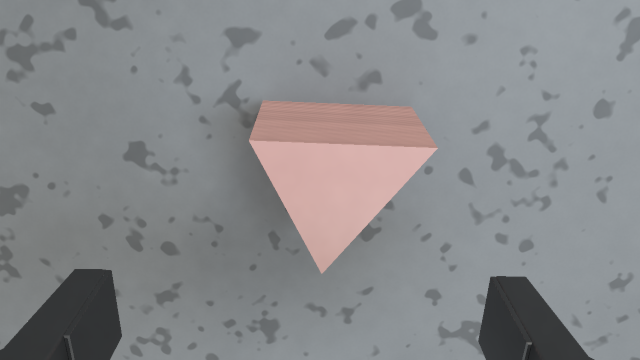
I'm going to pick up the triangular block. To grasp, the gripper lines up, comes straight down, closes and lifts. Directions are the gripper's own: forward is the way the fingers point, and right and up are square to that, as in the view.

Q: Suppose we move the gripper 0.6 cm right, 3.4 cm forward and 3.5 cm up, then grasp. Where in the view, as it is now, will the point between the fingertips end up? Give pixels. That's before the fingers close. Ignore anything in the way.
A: (327, 116)

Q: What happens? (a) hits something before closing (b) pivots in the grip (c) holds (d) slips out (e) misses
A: c
